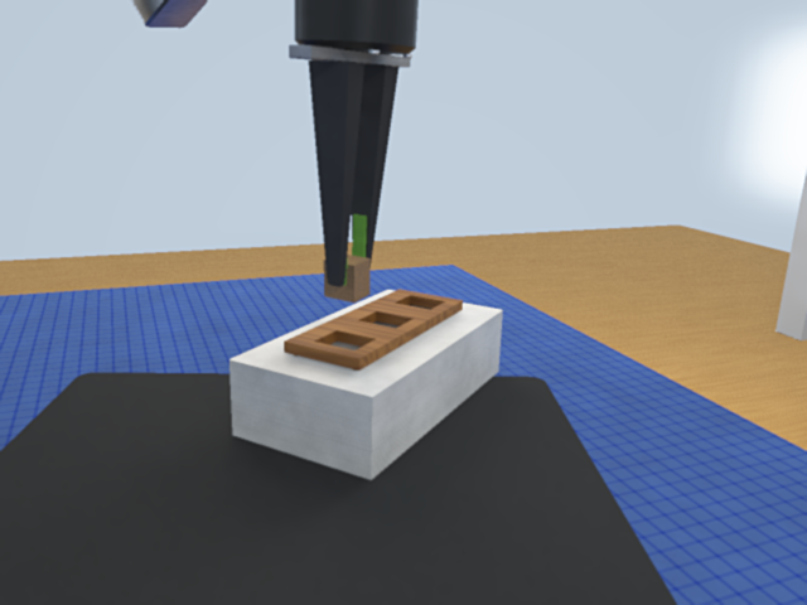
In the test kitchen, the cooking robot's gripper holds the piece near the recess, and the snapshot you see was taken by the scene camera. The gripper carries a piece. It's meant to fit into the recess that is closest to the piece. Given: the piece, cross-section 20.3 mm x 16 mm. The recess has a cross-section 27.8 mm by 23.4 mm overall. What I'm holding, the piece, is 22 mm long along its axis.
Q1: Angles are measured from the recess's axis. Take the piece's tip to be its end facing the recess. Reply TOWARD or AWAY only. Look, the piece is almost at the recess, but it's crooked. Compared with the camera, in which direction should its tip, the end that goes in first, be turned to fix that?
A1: TOWARD
